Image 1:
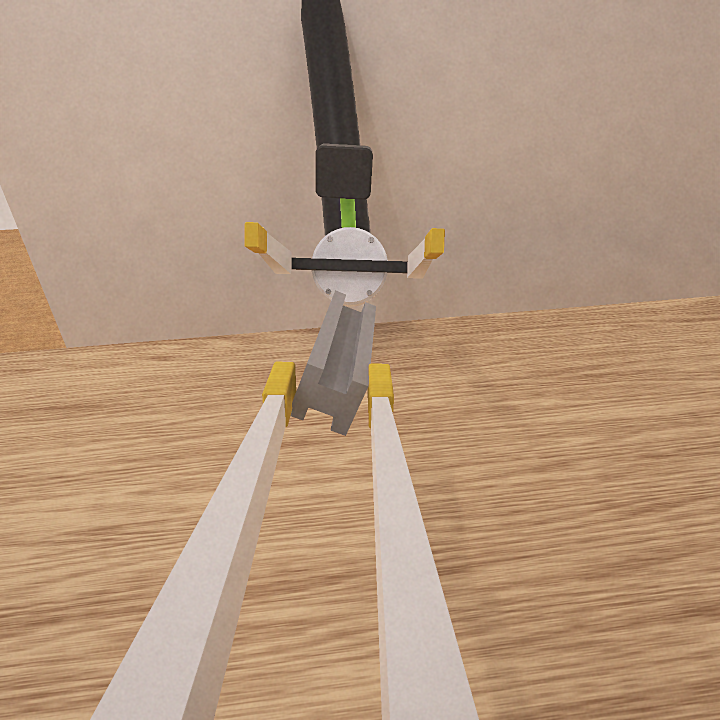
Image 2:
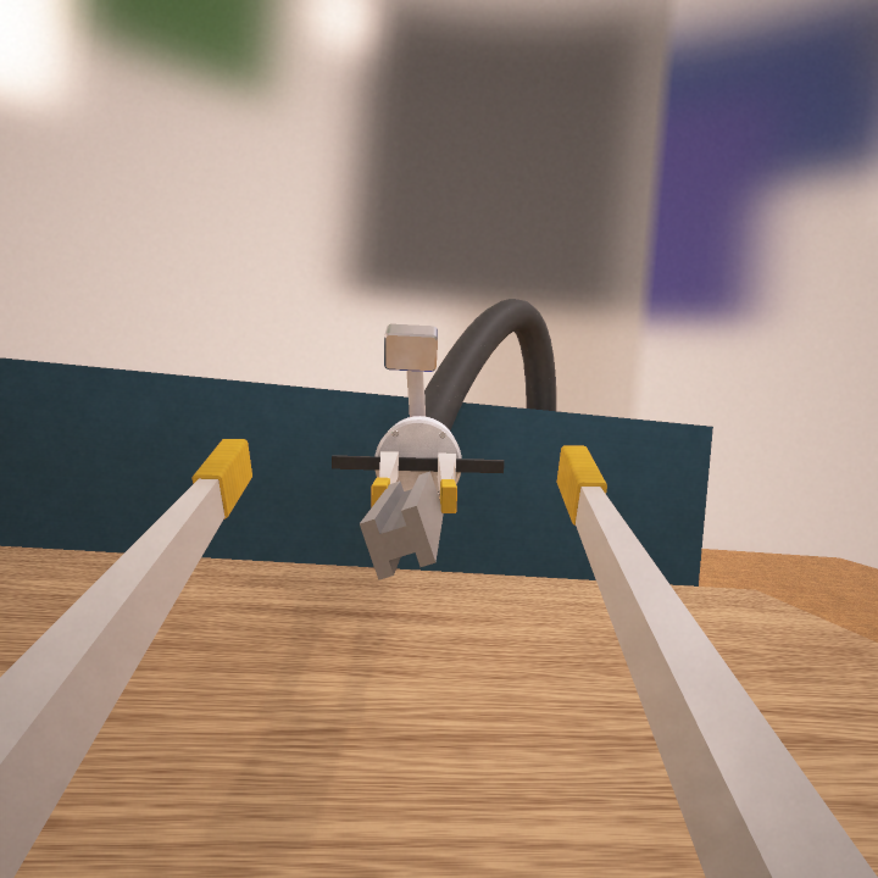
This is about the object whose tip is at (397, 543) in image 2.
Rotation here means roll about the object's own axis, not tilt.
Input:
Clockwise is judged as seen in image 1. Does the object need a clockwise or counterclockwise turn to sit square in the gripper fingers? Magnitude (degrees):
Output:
counterclockwise, 20°

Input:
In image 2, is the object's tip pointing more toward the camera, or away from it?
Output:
toward

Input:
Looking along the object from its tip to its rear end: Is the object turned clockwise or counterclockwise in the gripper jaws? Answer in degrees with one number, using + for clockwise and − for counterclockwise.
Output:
-20

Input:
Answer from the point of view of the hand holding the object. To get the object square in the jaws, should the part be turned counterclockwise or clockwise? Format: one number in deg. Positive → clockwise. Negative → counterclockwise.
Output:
-20
